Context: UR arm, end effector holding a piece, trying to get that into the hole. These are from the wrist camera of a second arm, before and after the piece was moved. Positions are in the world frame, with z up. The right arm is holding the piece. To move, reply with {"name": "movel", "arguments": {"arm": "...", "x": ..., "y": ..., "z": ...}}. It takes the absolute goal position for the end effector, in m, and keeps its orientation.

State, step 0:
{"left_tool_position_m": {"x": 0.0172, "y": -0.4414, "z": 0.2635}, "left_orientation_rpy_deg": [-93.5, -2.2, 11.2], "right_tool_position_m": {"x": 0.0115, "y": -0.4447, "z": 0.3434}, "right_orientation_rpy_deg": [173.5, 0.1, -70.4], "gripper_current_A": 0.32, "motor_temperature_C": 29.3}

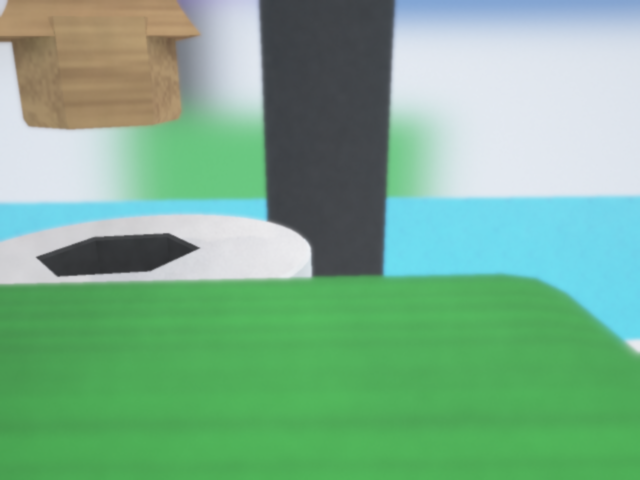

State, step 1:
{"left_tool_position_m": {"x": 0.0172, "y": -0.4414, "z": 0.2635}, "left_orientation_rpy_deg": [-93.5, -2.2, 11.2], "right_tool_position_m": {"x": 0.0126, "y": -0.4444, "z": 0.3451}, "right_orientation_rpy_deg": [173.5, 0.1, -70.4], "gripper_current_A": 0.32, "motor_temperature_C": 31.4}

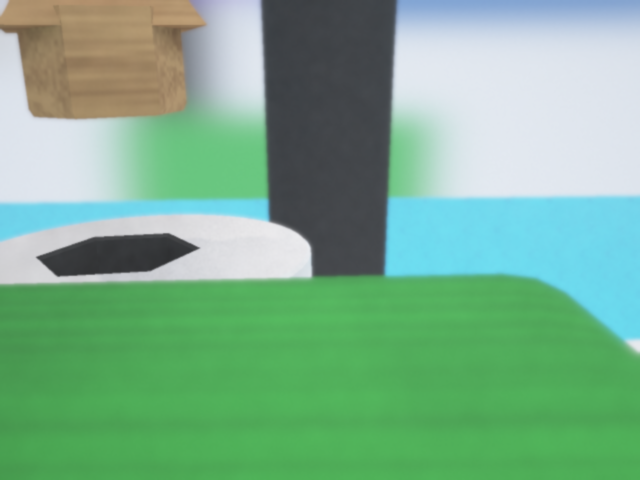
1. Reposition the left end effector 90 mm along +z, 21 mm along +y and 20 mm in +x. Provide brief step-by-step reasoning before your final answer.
Now at {"x": 0.0172, "y": -0.4414, "z": 0.2635}
Move by {"x": 0.0200, "y": 0.0210, "z": 0.0900}
x: 0.0172 + 0.0200 = 0.0372
y: -0.4414 + 0.0210 = -0.4204
z: 0.2635 + 0.0900 = 0.3535
Answer: {"name": "movel", "arguments": {"arm": "left", "x": 0.0372, "y": -0.4204, "z": 0.3535}}
